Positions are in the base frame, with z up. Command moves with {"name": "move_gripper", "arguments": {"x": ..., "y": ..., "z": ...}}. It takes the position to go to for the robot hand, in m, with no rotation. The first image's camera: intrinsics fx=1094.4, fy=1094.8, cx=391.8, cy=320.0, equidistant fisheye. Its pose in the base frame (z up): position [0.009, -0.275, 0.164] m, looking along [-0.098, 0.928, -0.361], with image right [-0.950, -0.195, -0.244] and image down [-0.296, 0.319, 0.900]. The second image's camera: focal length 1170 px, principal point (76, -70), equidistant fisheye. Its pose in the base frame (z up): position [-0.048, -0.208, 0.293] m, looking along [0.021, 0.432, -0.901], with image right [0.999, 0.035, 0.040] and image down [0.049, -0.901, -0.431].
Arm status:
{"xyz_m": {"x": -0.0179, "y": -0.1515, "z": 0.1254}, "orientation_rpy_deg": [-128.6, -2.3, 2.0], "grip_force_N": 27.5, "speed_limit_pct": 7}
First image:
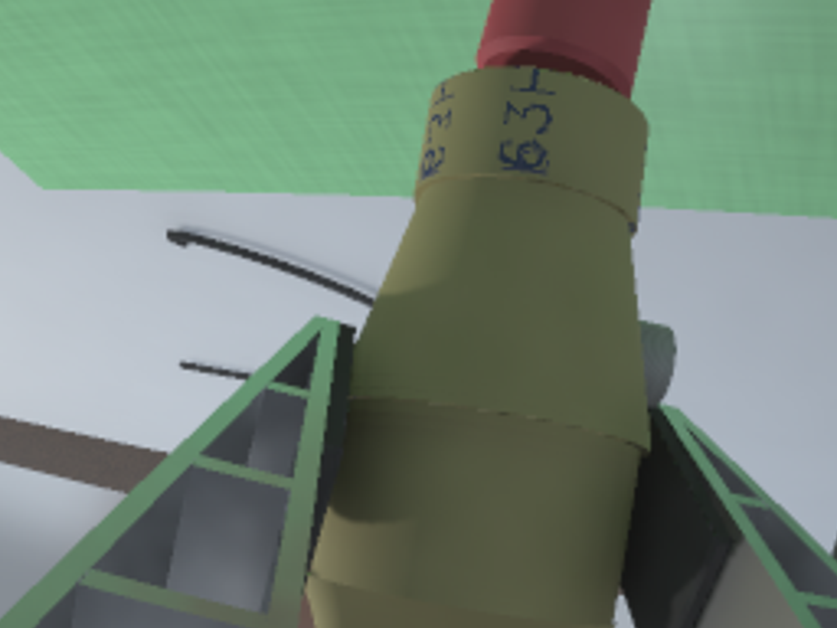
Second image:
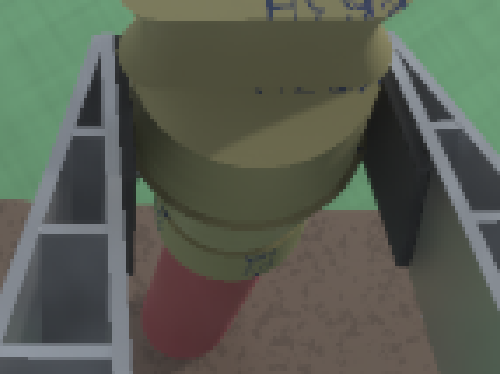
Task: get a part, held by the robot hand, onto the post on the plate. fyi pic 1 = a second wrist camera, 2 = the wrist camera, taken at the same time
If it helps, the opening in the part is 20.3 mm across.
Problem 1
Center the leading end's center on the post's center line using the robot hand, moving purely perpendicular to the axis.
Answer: {"name": "move_gripper", "arguments": {"x": -0.0180, "y": -0.1535, "z": 0.1257}}
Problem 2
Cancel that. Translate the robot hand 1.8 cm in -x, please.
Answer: {"name": "move_gripper", "arguments": {"x": -0.0359, "y": -0.1515, "z": 0.1254}}
